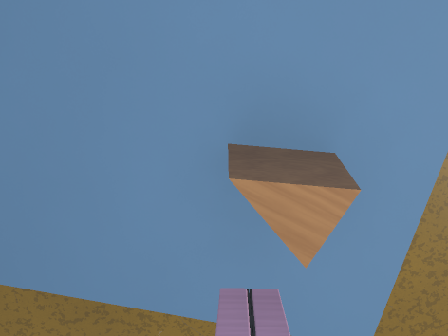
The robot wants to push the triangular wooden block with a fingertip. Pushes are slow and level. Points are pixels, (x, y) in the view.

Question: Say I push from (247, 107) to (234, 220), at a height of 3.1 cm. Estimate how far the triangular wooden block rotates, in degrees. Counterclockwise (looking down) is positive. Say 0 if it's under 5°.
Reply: 59
